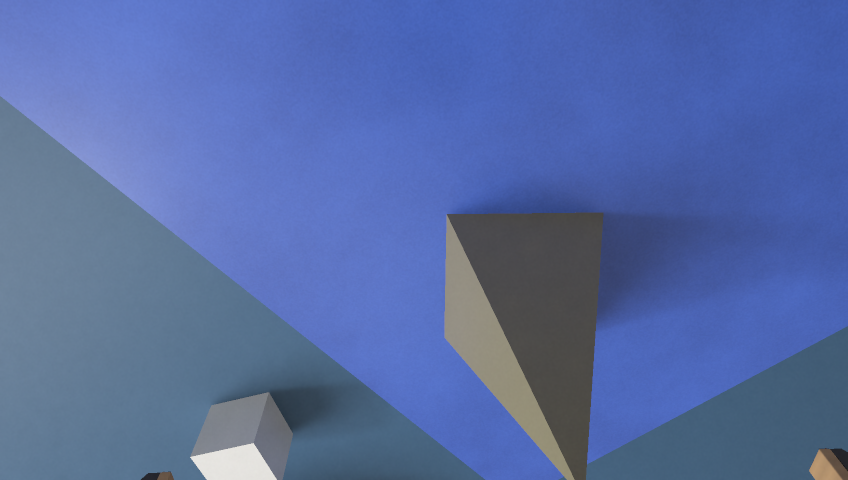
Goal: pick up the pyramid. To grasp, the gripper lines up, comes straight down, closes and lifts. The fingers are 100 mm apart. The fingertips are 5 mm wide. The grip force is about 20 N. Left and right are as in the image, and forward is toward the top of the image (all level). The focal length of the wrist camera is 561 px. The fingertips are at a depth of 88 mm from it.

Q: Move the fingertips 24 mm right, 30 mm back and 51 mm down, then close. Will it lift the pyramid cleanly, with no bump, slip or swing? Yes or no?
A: Yes

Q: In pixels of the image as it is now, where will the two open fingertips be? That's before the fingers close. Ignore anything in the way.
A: [362, 384] and [742, 371]
